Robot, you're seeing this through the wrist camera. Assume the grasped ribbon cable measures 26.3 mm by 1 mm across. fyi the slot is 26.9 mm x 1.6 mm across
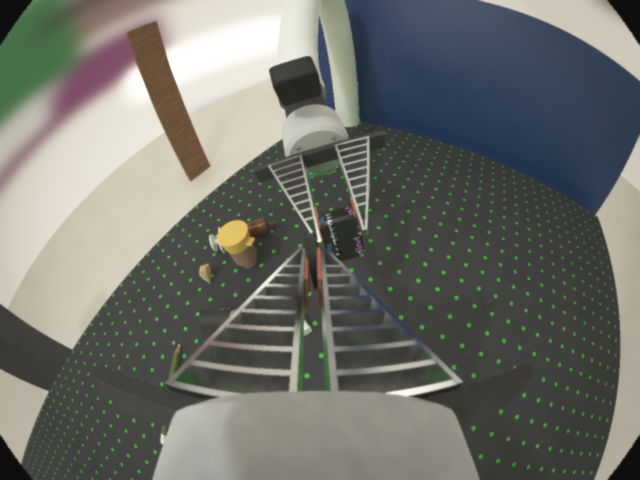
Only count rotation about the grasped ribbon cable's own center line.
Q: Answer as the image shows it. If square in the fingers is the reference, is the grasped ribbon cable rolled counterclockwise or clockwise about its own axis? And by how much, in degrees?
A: counterclockwise, 13°

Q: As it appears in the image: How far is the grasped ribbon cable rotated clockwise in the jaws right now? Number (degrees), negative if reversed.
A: -13

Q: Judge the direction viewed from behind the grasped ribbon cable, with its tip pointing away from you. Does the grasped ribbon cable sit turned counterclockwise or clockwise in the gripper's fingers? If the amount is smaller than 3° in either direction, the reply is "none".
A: counterclockwise

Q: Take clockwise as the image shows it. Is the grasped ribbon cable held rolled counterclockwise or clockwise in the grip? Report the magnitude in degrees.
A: counterclockwise, 13°

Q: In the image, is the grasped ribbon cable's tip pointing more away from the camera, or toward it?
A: away
